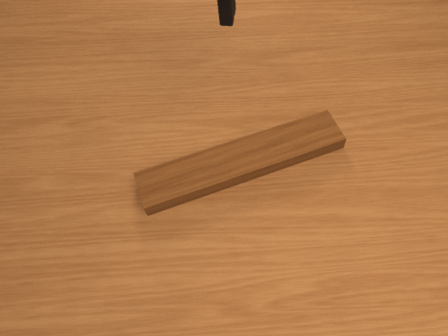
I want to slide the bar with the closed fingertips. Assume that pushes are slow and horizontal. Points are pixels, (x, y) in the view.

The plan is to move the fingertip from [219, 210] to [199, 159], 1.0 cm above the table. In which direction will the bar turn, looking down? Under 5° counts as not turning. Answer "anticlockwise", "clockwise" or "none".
clockwise
